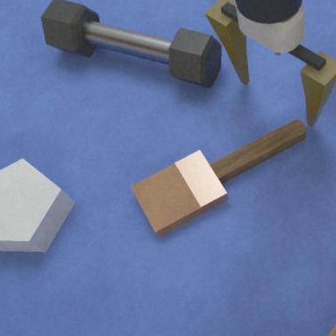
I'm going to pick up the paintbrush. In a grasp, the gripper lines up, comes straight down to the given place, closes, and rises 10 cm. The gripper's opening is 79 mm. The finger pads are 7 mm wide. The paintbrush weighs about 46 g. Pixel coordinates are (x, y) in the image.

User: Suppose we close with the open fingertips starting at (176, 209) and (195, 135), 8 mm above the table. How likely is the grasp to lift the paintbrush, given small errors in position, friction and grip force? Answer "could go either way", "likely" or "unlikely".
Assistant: unlikely
